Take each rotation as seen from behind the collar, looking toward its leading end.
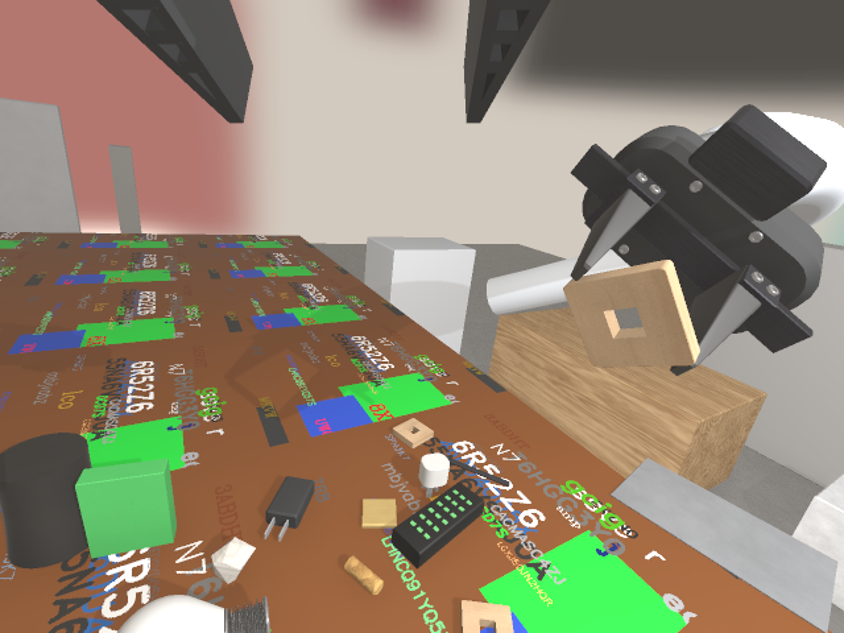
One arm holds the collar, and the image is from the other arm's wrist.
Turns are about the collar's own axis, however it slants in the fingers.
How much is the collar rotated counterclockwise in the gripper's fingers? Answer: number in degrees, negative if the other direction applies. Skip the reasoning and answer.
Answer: 29
